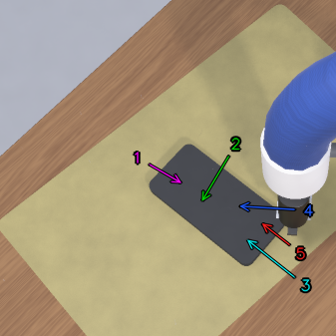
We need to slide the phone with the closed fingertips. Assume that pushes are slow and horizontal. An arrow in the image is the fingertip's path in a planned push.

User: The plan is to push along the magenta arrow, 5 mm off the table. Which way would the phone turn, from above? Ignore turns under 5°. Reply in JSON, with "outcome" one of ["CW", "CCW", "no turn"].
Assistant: {"outcome": "no turn"}
